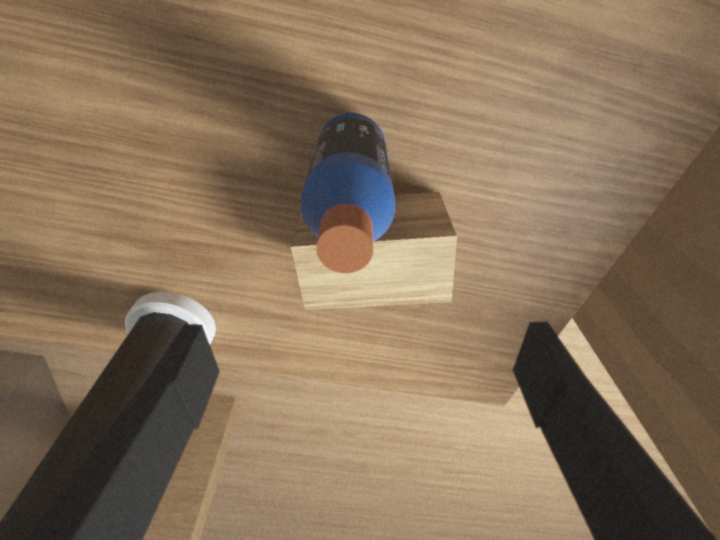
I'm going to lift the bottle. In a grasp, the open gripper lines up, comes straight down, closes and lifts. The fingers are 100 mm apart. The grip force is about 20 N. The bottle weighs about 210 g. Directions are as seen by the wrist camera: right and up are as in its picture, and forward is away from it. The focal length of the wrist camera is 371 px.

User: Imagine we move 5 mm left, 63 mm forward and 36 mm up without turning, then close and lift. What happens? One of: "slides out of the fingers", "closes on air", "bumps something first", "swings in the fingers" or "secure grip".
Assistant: secure grip

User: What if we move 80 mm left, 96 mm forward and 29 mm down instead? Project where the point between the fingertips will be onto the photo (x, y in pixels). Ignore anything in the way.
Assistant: (226, 362)

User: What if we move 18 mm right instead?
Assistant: (419, 348)

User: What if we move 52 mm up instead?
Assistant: (365, 186)

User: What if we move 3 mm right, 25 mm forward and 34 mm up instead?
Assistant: (373, 247)

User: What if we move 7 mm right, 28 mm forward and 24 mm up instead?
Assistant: (381, 272)

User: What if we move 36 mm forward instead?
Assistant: (364, 329)

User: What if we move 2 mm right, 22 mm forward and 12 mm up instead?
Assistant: (369, 305)

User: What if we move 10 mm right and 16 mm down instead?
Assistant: (395, 397)
